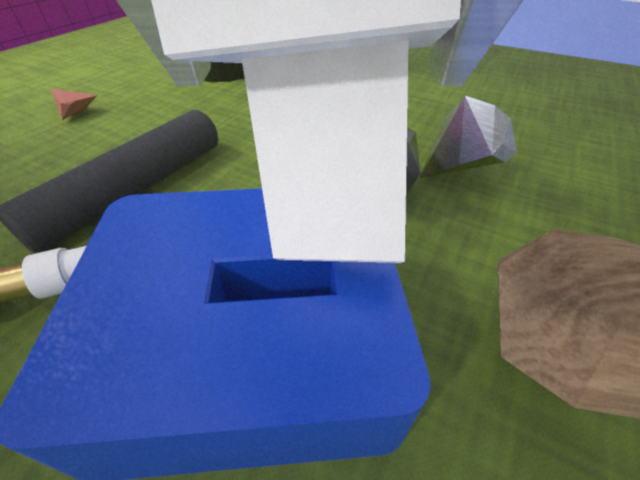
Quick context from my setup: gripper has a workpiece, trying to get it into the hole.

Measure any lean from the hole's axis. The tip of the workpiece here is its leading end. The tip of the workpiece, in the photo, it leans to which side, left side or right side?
right
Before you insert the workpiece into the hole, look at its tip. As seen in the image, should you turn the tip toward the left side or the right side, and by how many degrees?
The left side, 4 degrees
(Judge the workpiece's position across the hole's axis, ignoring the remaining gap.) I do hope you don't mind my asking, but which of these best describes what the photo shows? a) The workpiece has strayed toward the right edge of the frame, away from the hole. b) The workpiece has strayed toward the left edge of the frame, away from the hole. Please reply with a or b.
a
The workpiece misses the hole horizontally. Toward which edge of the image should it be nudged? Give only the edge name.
left
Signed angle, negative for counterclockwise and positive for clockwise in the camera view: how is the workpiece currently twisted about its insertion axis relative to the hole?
16°
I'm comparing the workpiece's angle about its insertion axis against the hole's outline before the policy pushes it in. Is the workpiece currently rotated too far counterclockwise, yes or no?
No.
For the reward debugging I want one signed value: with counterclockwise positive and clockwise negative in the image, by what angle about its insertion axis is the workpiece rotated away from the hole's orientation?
-16°
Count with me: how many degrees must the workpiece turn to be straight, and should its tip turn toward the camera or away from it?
21 degrees, away from the camera.
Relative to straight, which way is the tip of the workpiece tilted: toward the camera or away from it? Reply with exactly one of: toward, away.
toward
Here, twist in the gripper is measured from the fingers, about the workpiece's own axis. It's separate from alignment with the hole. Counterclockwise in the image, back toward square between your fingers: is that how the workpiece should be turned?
Yes
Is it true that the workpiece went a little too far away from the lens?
Yes
